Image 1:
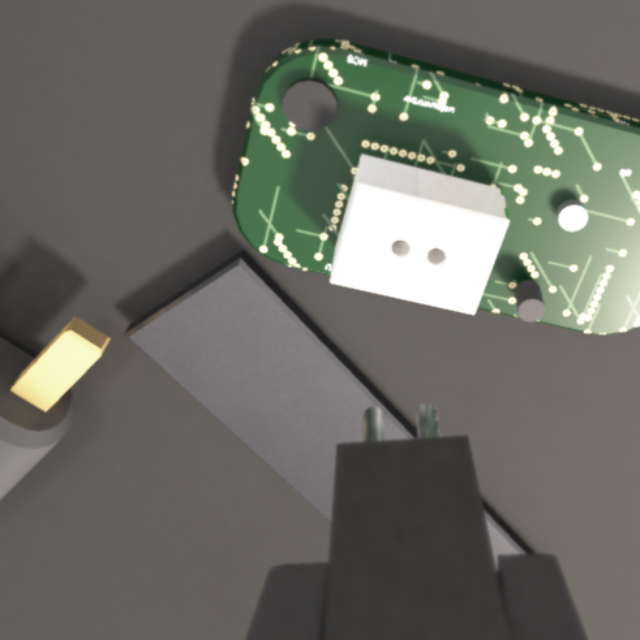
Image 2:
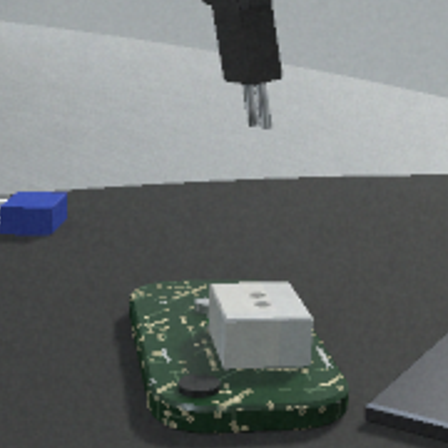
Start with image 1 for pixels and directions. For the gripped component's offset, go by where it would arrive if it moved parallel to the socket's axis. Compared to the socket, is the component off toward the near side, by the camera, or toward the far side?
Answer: Toward the near side, 2.6 mm.
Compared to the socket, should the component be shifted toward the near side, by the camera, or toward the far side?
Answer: Toward the far side, 2.6 mm.
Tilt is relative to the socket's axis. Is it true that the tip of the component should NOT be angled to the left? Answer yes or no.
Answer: yes
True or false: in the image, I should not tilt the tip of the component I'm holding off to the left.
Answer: True
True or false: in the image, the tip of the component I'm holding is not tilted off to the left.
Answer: False
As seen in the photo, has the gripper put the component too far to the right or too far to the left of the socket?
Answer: It has put it too far to the left.
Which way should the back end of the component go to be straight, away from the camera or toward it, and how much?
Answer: Away from the camera, 12 degrees.
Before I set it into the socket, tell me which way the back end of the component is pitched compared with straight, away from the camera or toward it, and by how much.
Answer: Toward the camera by 12°
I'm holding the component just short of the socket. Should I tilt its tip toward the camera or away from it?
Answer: Toward the camera.
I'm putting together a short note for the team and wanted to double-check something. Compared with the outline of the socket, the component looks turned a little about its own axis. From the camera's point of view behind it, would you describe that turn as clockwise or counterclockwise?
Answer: Counterclockwise
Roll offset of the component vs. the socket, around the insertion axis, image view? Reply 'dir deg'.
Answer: ccw 16
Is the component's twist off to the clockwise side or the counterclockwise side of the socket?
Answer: counterclockwise
